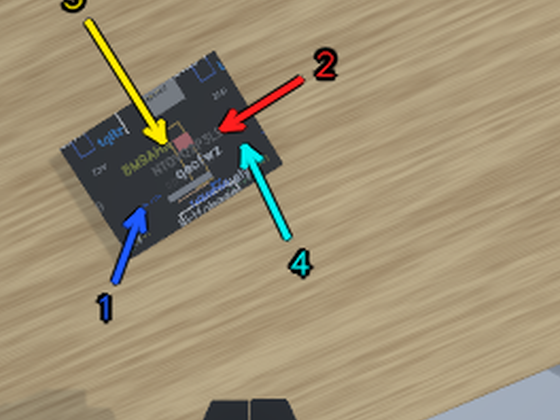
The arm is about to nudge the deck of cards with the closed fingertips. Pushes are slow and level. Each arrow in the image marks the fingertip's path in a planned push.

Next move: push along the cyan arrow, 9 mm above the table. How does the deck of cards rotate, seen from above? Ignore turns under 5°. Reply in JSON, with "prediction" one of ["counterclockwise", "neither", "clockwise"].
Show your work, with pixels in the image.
The push goes from (287, 237) to (244, 147).
In the image, it goes mostly up.
The center of mass is at (174, 157).
The push's line passes right of the center of mass.
Pushing up, right of the center of mass, turns it counterclockwise.
Answer: {"prediction": "counterclockwise"}
